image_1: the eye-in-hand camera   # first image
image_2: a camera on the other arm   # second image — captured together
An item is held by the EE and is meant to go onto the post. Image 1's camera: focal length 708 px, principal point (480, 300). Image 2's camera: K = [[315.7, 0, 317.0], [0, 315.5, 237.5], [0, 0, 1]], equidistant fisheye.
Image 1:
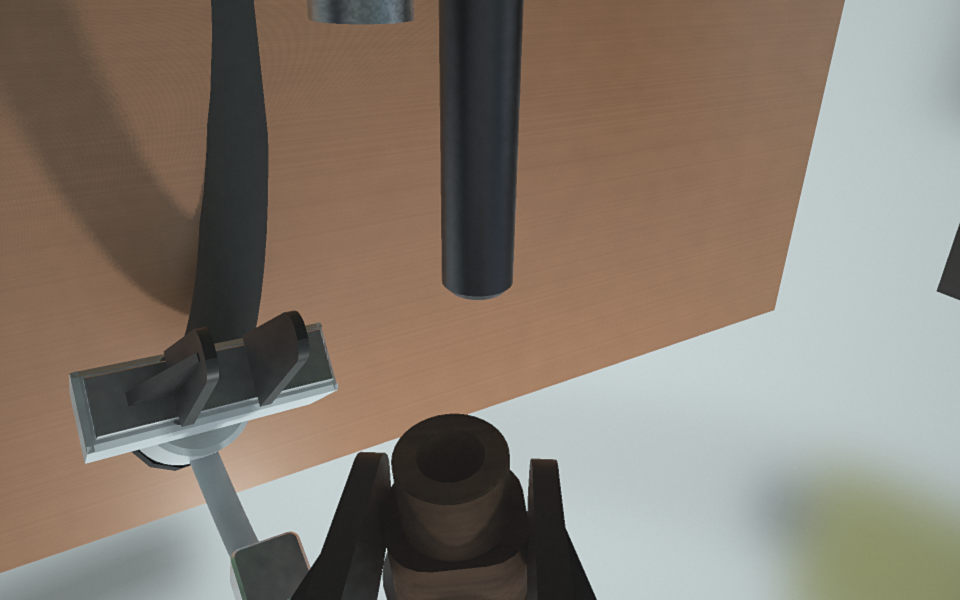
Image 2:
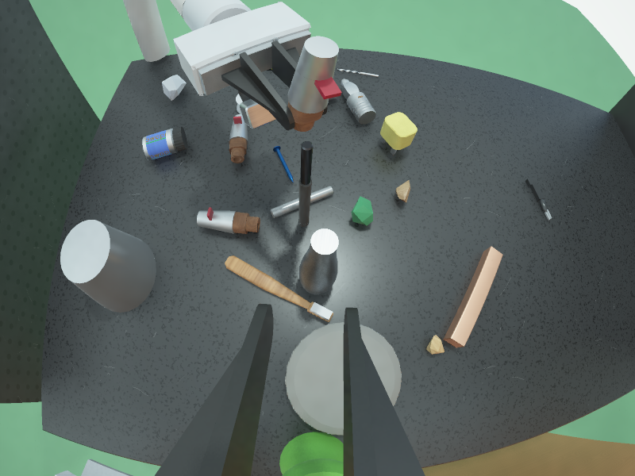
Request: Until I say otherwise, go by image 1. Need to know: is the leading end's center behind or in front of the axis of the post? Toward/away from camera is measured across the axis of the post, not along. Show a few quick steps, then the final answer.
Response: Image 1: leading end at (450, 454), post at (477, 287)
Image 2: leading end at (301, 122), post at (307, 144)
Let g be the gap along the axis, d the offset away from image 1's camera, and s the offset to the right in image 1
s ≈ -3.5 mm
In image 1 it looks 23.5 mm out along the axis: 0.9 g - 0.44 d - 0.01 s = 23.5
In image 2 it looks -4.3 mm across the axis (right is positive): 0.52 d + 0.85 s = -4.3
Solving: g = 24.8 mm, d = -2.5 mm
Answer: in front

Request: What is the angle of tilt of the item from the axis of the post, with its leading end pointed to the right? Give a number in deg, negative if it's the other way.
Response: -3

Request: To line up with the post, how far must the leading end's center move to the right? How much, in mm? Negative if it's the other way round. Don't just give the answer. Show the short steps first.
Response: Leading end at (450, 454), post at (477, 287)
Gap along the axis ≈ 24.9 mm
Pushed straight on, it lands at (449, 296)
Its miss has a component of 27.8 px to the left
Scale that way ≈ 7.92 px/mm
Offset = 27.8 / 7.92 = 3.5 mm
Answer: 3.5

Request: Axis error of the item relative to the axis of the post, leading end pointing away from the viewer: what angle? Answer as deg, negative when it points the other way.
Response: -9
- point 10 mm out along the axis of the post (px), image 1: (476, 354)
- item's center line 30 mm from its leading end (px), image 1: (461, 577)
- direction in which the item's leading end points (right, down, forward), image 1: [-0.04, -0.81, -0.59]
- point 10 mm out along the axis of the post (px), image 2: (307, 136)
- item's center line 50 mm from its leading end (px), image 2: (314, 72)
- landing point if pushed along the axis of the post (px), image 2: (301, 144)
